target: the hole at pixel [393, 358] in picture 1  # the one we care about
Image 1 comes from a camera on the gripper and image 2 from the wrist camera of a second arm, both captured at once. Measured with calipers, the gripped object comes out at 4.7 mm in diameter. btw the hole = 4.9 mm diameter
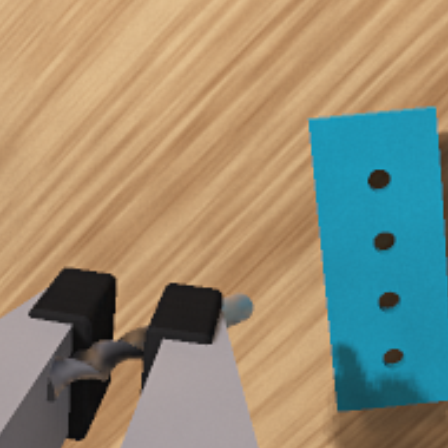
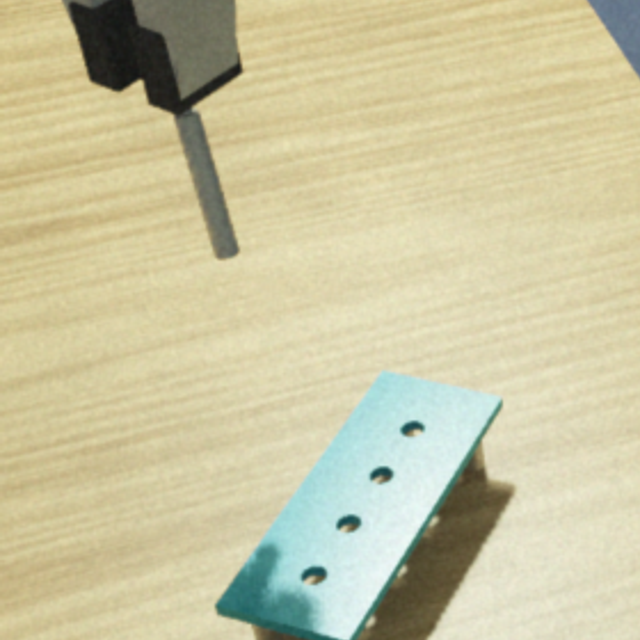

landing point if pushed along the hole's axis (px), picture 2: [268, 428]
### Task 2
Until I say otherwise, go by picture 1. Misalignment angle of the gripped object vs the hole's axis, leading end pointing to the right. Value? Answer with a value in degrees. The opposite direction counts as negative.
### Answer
15.3
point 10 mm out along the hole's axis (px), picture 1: [398, 378]
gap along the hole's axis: 42.8 mm
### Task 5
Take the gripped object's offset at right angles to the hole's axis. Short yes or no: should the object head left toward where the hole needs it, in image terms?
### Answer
No
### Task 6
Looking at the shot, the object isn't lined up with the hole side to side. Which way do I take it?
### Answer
Right
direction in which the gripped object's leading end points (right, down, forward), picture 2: [0.17, 0.91, 0.39]
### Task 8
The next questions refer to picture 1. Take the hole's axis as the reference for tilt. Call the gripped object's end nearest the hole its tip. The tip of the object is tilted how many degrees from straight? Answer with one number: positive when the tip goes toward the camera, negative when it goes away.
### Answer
-14.0°
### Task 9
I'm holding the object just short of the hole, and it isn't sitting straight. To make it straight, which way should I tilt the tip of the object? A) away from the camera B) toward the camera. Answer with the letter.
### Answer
B
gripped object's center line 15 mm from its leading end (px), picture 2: [205, 178]
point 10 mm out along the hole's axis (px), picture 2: [305, 537]
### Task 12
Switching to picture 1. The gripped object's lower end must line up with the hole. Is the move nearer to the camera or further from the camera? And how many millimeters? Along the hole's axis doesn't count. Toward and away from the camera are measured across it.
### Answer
31.2 mm further
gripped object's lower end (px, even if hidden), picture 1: [240, 306]
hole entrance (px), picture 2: [314, 575]
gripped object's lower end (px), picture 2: [228, 256]
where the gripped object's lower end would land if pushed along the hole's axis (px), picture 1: [254, 232]
